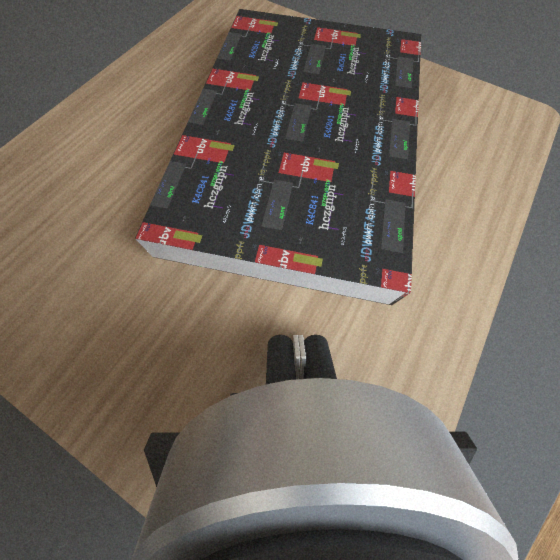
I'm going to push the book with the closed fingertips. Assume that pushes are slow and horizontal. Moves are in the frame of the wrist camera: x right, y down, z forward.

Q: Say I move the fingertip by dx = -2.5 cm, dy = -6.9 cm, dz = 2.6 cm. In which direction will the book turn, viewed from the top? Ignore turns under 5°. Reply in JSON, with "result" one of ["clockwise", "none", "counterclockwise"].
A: {"result": "clockwise"}

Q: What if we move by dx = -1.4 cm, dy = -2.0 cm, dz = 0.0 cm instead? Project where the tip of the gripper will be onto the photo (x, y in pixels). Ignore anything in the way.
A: (267, 308)
